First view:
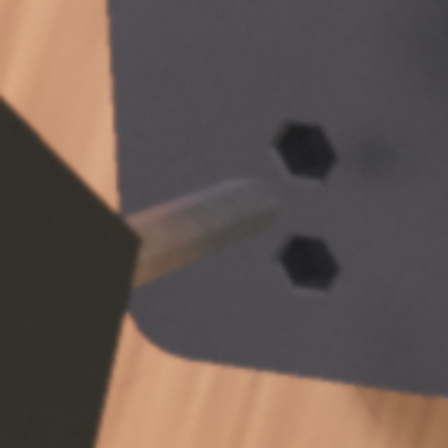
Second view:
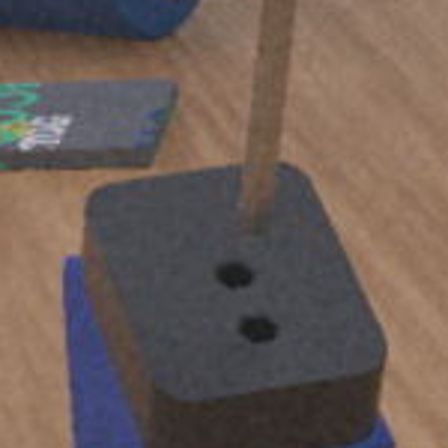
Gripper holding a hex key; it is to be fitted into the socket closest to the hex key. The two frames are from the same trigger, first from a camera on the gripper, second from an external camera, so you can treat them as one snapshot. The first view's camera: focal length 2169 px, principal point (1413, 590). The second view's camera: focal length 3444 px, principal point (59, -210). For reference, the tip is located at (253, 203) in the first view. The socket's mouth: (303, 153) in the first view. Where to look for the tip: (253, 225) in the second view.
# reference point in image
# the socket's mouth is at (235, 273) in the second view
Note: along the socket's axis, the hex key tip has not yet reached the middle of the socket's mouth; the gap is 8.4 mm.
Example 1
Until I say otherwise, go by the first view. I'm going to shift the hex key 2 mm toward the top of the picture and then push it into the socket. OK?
No. Twist the hex key 9 degrees clockwise, as seen from its tail end. Then make that move, and guide it straight in.
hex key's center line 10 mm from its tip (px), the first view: (174, 234)
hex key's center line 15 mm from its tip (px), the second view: (266, 116)
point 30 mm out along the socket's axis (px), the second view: (260, 56)
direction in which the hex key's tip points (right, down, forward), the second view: [-0.05, 0.81, 0.59]
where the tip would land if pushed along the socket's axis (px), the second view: (246, 284)
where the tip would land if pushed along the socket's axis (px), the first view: (313, 179)

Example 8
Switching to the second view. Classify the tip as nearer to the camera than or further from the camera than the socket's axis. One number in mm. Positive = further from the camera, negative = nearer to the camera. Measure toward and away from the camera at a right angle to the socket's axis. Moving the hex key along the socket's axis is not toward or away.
-1

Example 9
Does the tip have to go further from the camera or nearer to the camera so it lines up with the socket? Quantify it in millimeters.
1 mm further
